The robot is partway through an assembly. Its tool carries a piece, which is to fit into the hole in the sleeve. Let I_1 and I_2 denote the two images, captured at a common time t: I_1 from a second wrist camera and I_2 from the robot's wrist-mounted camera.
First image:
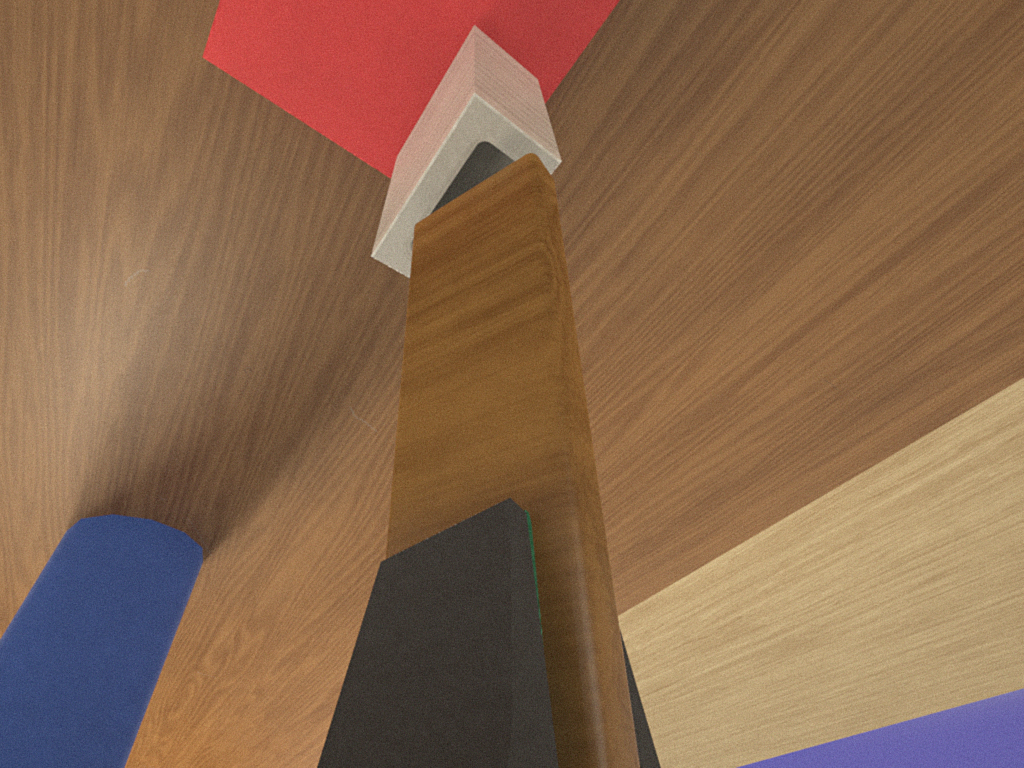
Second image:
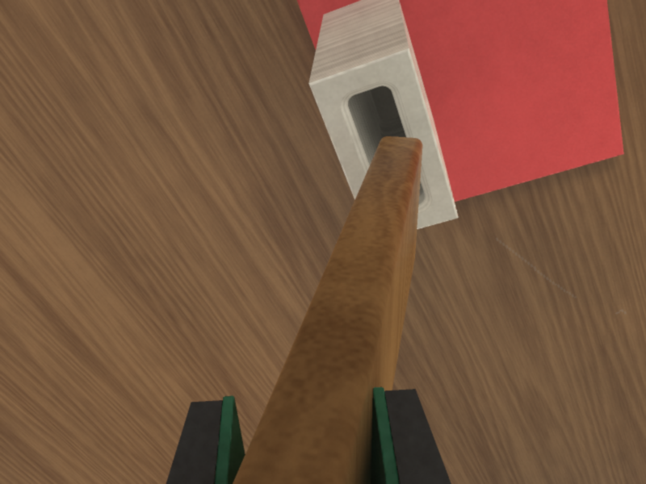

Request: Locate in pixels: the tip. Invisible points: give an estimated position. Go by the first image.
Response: [481, 203]

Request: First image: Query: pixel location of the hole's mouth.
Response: [461, 212]

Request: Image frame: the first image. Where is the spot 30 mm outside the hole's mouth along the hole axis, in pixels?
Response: [457, 305]

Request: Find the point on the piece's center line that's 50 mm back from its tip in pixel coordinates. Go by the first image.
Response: [487, 463]

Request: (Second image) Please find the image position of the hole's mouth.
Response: [388, 155]

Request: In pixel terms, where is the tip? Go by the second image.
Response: [398, 201]

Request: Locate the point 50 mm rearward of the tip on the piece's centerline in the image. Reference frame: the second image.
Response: [353, 369]

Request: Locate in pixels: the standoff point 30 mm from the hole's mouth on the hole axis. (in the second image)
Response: [395, 242]

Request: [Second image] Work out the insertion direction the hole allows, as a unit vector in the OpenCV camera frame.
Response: [0.05, -0.56, 0.83]

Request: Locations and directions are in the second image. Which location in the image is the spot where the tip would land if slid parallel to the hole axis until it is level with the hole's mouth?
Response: [396, 183]

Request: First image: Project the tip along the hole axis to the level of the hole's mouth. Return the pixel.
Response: [481, 186]

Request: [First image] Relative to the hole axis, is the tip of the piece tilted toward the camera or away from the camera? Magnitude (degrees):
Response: toward, 11°

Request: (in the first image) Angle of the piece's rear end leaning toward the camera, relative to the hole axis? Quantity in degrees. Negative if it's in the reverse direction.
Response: -11

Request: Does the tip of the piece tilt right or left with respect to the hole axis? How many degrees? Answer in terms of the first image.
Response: 0°

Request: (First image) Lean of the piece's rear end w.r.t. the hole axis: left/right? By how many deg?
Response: 0°

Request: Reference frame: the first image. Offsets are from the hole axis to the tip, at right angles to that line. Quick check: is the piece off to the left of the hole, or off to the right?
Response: It's off to the right.

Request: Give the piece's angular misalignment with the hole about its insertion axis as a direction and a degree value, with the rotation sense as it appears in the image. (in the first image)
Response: clockwise 19 deg

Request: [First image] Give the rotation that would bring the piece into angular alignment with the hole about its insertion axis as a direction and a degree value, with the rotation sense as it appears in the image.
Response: anticlockwise 19 deg

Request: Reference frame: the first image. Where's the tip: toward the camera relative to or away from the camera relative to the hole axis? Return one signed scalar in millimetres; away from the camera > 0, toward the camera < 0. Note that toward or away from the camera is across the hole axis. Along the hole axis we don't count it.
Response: -5.2

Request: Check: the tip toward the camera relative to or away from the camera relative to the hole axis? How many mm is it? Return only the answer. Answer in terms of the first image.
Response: toward, 5.2 mm
